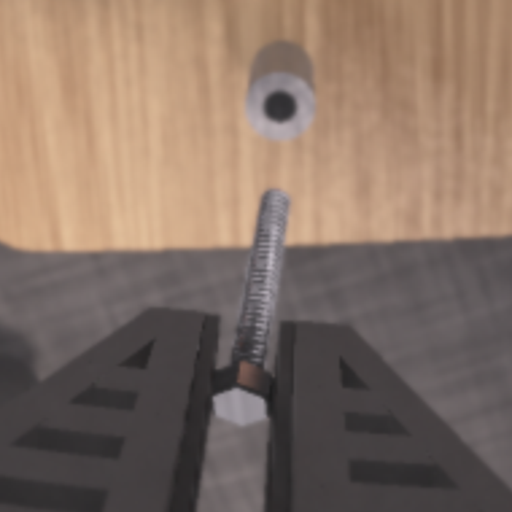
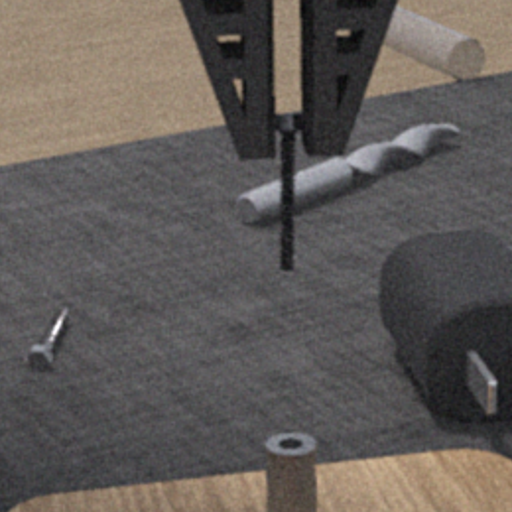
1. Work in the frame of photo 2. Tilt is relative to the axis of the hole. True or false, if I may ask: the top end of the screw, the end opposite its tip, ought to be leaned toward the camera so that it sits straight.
True
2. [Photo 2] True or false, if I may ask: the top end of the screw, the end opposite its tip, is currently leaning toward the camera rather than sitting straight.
False
